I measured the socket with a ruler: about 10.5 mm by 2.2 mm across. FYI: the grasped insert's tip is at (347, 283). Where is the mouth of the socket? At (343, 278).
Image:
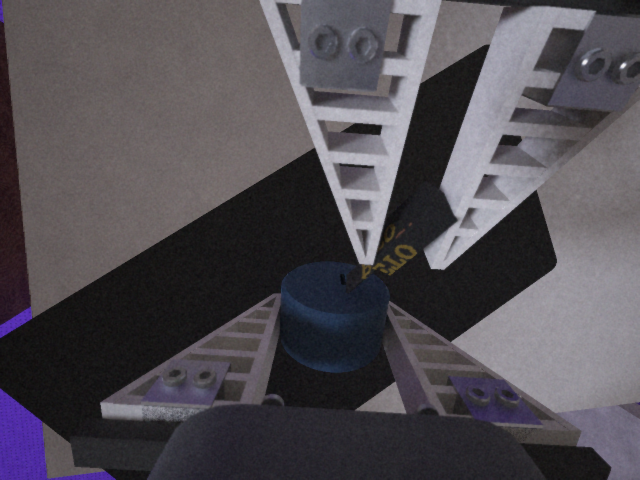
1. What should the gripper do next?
Tilt the grasped insert's tail end 29° left and 20° away from the camera, pivoting on its leading end. Shift the grasped insert 2 mm left and 11 mm away from the camera. Then slide it straight in.

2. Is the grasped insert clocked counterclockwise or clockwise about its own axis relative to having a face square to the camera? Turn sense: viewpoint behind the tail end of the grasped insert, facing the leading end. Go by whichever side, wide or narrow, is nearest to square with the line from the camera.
Counterclockwise

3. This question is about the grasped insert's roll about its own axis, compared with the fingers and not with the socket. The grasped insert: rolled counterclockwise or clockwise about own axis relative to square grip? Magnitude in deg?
6° clockwise

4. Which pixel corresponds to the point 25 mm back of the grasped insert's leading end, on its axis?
(387, 248)

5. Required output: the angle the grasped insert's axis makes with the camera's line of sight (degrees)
49

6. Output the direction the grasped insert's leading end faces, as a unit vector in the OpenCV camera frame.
[-0.50, 0.60, 0.62]

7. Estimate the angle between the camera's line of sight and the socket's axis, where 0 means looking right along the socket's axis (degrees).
62

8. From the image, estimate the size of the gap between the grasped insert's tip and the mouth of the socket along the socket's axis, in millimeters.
4

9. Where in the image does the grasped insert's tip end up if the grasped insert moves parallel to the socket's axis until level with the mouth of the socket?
(346, 291)

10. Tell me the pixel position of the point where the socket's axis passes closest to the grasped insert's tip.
(343, 271)

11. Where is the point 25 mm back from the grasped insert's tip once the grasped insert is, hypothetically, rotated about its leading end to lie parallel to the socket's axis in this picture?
(354, 226)
